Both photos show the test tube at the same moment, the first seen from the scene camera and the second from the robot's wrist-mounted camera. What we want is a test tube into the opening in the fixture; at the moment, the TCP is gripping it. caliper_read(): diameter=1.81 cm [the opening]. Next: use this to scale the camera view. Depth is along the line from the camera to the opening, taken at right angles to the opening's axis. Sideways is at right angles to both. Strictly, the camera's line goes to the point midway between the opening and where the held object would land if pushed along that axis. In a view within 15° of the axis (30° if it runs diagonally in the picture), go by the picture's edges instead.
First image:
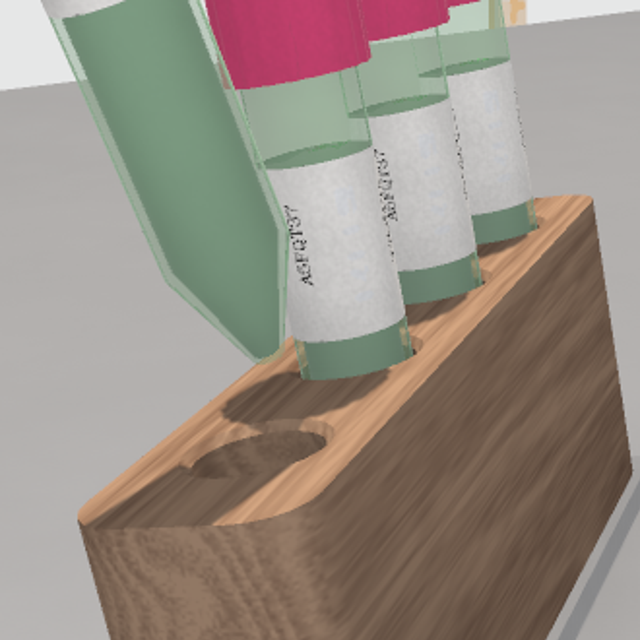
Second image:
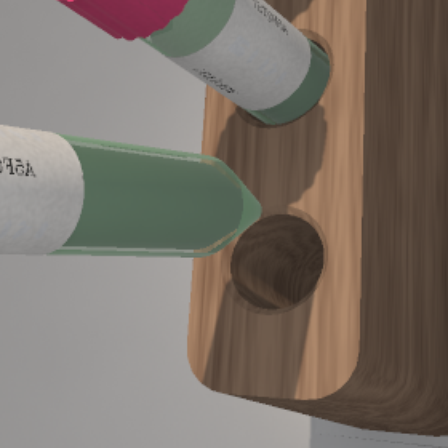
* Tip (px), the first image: x=268, y=355
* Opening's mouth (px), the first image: x=256, y=447
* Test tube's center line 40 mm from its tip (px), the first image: x=150, y=71
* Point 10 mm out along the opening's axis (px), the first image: x=239, y=374
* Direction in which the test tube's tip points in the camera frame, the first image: [0.32, 0.81, 0.50]
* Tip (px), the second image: x=250, y=210
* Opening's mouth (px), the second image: x=271, y=259
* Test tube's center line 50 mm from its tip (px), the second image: x=41, y=193
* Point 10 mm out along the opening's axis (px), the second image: x=242, y=245
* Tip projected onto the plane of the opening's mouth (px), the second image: x=280, y=226
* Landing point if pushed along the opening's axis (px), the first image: x=284, y=429

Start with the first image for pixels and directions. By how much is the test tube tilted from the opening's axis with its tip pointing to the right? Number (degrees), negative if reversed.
9

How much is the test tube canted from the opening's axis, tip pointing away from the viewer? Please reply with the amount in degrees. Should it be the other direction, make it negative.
10

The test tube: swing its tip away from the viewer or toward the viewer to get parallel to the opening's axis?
Toward

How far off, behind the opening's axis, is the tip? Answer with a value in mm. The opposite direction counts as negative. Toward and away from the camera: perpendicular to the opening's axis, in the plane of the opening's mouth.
4.9

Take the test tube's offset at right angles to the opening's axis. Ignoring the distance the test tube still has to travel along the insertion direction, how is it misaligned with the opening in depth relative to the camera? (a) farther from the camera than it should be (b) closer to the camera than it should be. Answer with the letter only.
a

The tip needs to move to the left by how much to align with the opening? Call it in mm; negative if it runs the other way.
4.1

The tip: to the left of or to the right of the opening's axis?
Right

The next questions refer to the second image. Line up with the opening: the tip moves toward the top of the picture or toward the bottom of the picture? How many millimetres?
Down, 6.1 mm

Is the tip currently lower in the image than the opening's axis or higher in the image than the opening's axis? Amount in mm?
Higher, 6.1 mm
